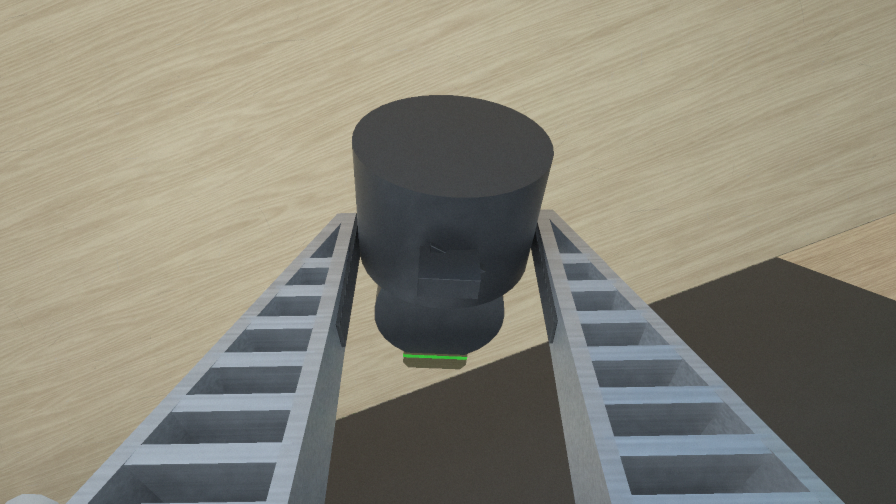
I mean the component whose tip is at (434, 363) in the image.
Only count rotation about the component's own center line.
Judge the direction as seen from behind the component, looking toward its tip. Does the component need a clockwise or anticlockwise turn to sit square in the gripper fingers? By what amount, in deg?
1° anticlockwise

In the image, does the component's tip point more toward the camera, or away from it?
away
